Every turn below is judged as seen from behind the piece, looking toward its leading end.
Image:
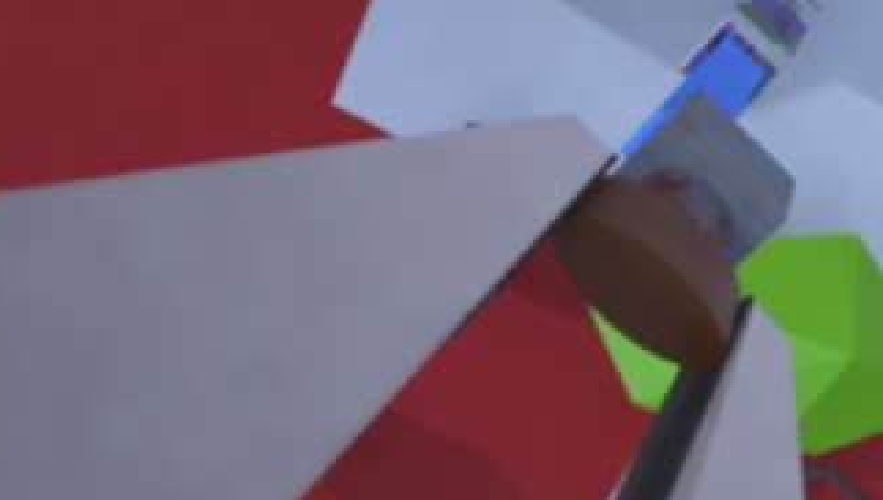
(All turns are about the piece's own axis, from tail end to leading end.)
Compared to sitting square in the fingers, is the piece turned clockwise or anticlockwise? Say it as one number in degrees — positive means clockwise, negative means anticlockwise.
-4.2
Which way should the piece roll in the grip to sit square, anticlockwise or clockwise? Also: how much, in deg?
4.2° clockwise
